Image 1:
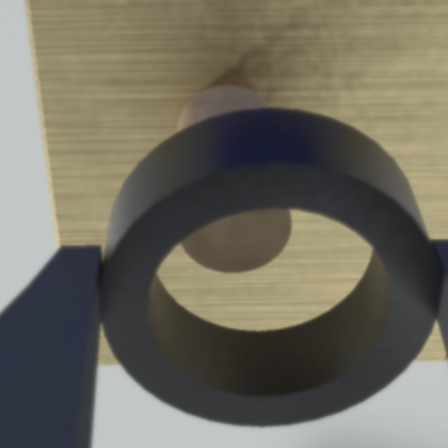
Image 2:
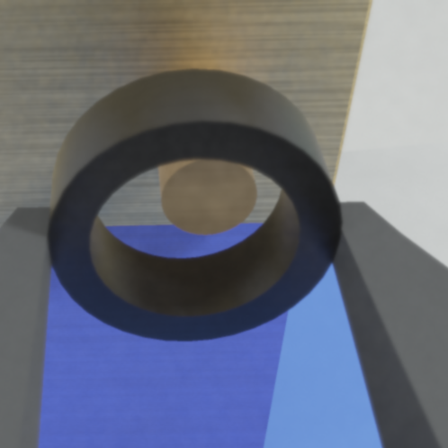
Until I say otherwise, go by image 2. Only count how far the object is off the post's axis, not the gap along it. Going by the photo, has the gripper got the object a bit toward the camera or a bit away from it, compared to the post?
A bit toward the camera, 2.6 mm.

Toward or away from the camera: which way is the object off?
Toward the camera

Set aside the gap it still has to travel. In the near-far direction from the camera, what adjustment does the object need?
Move it farther from the camera.

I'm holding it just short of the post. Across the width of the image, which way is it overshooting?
To the left.
